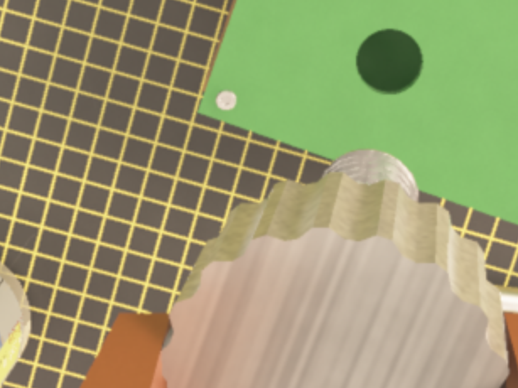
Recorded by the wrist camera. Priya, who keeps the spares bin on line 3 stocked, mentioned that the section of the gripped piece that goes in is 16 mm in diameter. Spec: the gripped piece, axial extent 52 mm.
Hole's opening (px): (389, 61)
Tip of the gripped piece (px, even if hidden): (368, 193)
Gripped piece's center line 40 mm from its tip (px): (341, 331)
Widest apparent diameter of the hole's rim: 67 px
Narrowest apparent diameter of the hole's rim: 65 px
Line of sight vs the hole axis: 11.6 degrees
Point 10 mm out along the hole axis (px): (391, 70)
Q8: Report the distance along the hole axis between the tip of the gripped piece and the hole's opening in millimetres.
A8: Unclear from nearly end-on: roughly 72 to 98 mm. A side view would help.
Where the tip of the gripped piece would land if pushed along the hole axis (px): (357, 78)
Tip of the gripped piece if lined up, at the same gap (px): (417, 168)
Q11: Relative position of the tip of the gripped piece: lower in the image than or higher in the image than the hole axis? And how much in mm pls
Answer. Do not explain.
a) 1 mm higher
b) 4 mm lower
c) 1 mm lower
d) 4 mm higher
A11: b
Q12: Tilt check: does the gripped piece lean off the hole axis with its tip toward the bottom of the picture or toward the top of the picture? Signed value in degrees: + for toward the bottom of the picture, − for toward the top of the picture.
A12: -5.3
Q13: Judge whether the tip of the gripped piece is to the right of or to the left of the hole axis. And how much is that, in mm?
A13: Left, 8 mm
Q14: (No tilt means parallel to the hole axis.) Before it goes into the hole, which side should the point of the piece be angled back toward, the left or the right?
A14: It should be angled back toward the left.
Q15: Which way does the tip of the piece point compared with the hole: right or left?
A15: Right
